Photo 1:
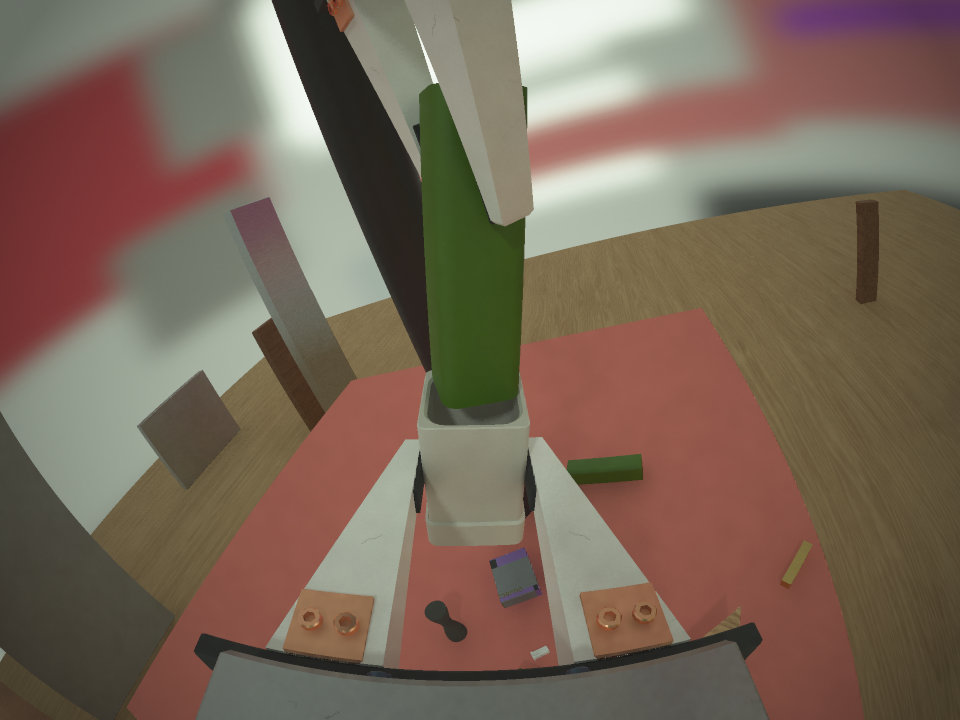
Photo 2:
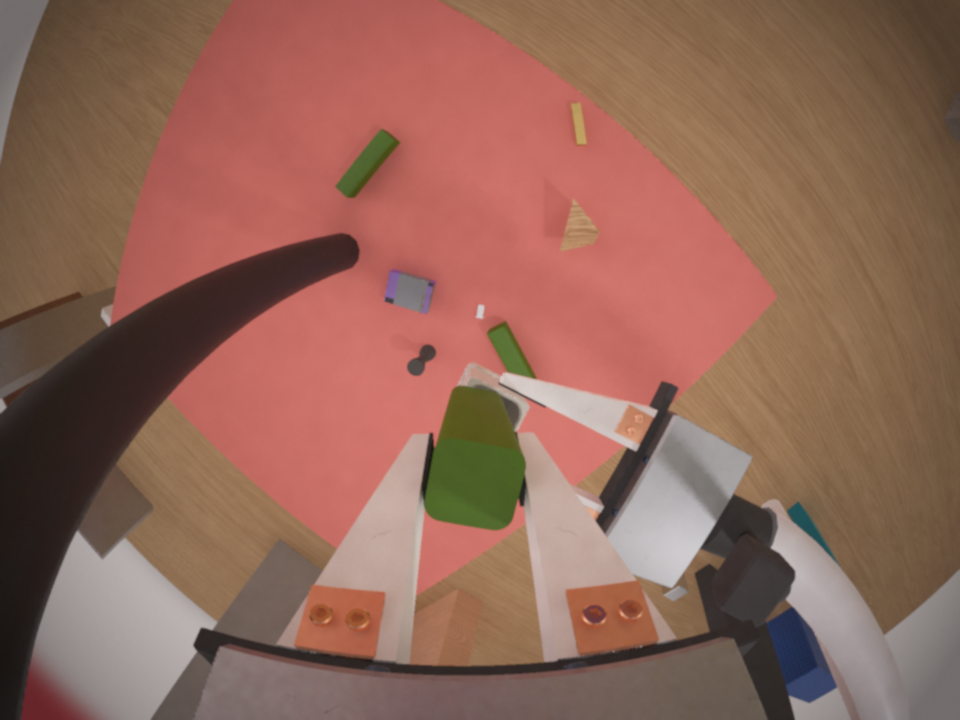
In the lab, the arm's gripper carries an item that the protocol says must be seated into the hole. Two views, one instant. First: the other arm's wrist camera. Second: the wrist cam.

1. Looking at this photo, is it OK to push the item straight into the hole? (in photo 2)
Not yet. Roll the item 15 degrees clockwise, as seen from its back end. Shift the item 6 mm right and 3 mm down in the image. Then slide it straight in.

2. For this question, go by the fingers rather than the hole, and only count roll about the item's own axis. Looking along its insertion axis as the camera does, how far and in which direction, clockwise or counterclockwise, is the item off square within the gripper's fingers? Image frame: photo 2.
It's 12° clockwise off square in the fingers.

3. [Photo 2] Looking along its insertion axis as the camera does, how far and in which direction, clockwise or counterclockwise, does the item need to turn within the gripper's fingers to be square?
It needs to turn 12° counterclockwise in the fingers.
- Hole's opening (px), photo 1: (473, 395)
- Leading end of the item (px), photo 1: (473, 383)
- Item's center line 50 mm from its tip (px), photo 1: (471, 235)
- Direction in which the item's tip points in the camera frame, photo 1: [0.00, 0.87, 0.49]
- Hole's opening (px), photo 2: (485, 420)
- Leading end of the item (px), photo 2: (473, 413)
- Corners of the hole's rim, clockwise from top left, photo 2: (472, 381), (524, 407), (498, 456), (447, 432)
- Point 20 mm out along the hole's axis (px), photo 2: (487, 430)
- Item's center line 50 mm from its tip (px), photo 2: (473, 443)
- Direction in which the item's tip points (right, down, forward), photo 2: [-0.02, -0.09, 1.00]
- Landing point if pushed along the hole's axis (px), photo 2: (473, 413)
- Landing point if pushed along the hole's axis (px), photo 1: (473, 383)

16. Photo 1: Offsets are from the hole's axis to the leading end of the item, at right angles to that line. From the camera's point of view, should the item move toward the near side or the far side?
Toward the near side.

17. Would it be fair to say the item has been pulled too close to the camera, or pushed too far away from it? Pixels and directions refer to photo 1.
pushed
